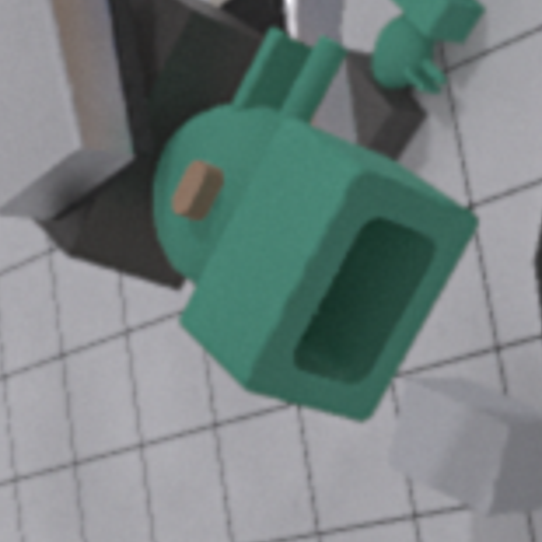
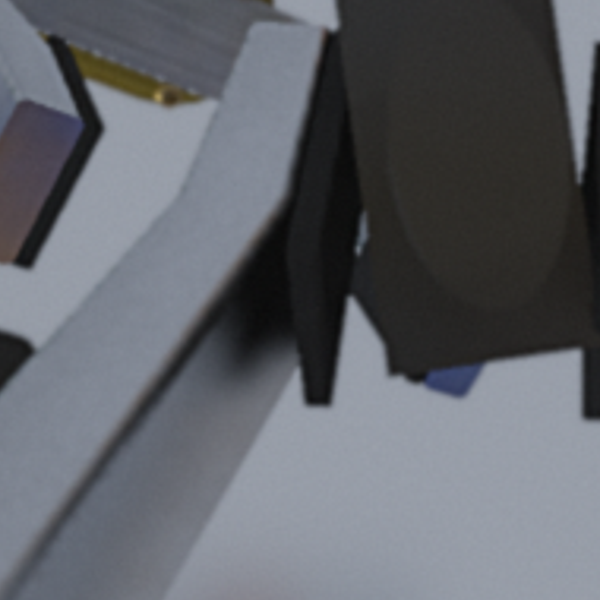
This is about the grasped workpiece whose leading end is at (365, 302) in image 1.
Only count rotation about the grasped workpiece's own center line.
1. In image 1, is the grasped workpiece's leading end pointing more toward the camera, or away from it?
Toward

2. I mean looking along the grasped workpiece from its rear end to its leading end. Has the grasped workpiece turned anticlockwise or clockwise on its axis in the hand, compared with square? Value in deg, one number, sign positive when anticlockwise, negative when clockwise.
+11

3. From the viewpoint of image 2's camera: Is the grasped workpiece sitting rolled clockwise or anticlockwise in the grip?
Anticlockwise
